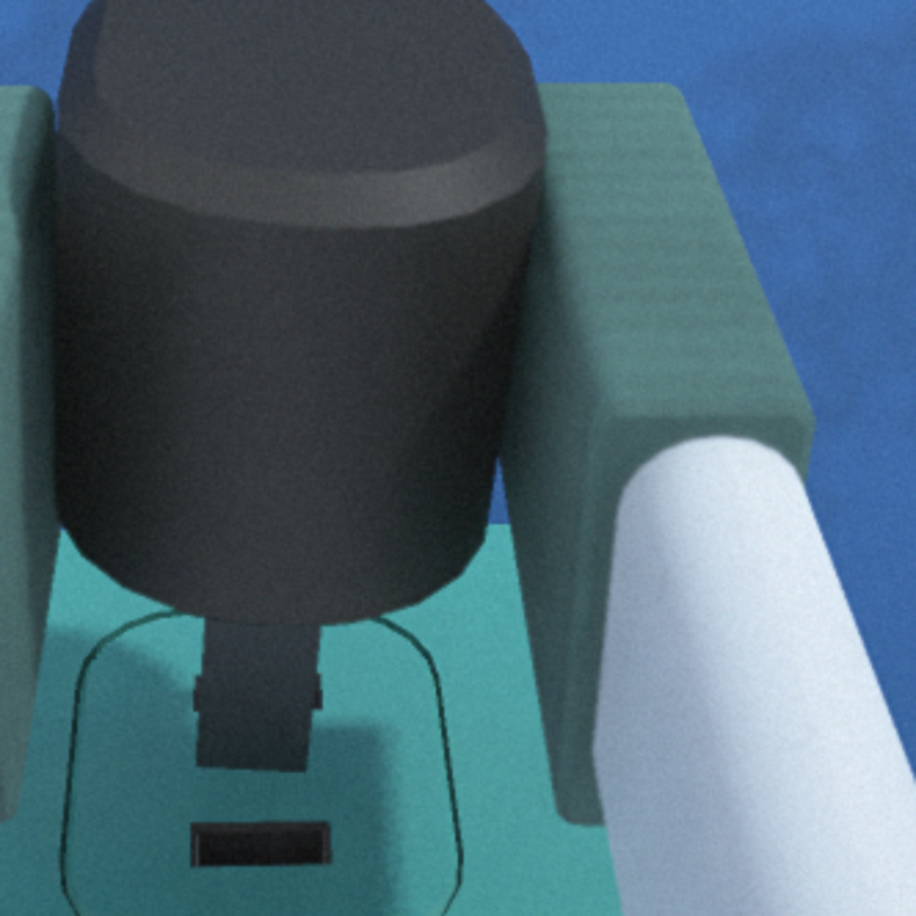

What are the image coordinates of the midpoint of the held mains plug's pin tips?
[252, 686]
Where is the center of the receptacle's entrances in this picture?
[259, 764]
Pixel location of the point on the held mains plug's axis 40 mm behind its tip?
[301, 83]
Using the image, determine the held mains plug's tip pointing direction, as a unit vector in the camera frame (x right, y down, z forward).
[-0.06, 0.86, 0.51]
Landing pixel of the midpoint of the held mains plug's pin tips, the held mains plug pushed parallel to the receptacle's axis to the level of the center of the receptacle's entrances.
[253, 764]
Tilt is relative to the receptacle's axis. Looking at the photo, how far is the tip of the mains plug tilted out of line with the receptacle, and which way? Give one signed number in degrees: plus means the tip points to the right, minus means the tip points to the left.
-4°
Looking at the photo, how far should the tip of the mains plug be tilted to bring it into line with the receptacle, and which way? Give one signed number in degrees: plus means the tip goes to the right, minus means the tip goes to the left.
4°
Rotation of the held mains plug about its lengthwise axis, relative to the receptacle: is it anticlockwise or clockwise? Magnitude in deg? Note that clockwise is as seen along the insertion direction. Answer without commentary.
clockwise, 1°
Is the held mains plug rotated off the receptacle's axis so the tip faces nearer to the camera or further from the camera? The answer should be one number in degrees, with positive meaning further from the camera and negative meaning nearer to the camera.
1
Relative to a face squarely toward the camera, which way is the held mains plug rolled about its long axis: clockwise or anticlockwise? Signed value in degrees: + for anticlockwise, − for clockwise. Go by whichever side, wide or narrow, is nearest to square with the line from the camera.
3
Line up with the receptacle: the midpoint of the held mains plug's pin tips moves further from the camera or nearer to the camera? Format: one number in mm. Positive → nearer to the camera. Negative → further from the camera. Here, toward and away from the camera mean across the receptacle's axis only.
0
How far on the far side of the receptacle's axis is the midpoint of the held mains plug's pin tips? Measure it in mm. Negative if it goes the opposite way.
0
